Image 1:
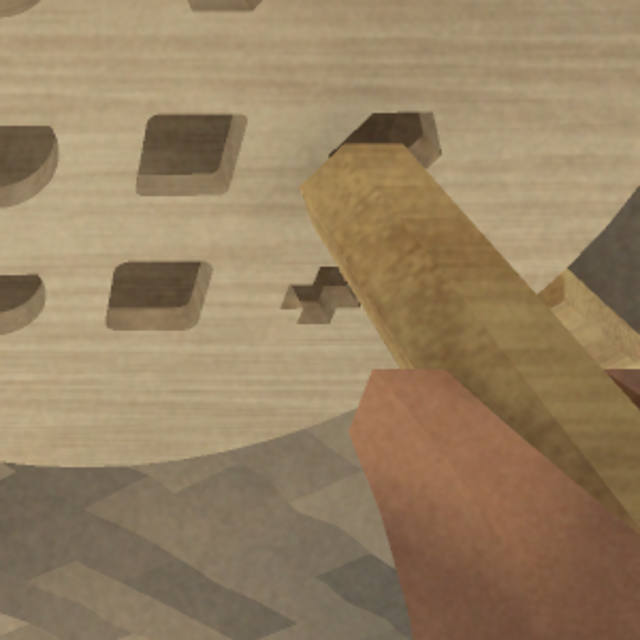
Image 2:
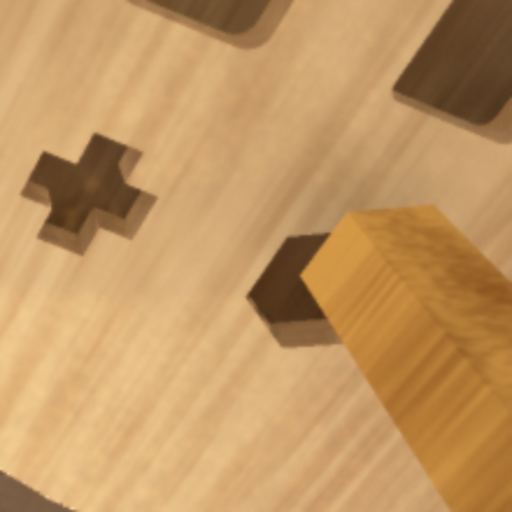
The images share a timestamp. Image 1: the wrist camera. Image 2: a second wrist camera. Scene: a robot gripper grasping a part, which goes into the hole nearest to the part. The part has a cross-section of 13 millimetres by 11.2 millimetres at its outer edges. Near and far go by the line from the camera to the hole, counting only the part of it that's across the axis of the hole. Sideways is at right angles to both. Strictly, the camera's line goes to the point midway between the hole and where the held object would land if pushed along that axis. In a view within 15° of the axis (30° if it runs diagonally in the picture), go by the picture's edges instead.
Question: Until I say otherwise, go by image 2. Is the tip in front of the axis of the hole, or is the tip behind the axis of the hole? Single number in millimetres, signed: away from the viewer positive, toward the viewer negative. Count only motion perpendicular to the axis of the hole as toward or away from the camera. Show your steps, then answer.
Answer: Image 2: tip at [383, 268], hole at [324, 290]
Image 1: tip at [356, 186], hole at [385, 155]
Let g be the gap along the axis, d the offset away from image 2's camera, and s the offset to the right in image 2
s ≈ 4.8 mm
In image 2 it looks 0.6 mm out along the axis: 0.56 g + 0.83 d - 0.03 s = 0.6
In image 1 it looks 1.2 mm out along the axis: 0.69 g - 0.2 d - 0.7 s = 1.2
Solving: g = 5.7 mm, d = -3.0 mm
Answer: -3.0
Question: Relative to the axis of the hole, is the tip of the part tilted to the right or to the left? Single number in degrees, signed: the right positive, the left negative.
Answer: 0
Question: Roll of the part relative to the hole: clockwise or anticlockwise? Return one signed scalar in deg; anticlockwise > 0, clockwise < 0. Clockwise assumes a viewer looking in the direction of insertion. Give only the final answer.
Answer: -1
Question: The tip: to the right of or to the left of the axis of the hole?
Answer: right
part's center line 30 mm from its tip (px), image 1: [509, 395]
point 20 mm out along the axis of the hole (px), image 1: [474, 268]
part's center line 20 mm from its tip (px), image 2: [495, 411]
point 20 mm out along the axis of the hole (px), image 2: [408, 421]
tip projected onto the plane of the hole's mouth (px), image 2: [359, 238]
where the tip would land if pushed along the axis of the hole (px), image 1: [336, 158]
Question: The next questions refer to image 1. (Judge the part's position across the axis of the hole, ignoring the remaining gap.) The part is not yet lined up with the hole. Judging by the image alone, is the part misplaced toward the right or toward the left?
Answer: Toward the left
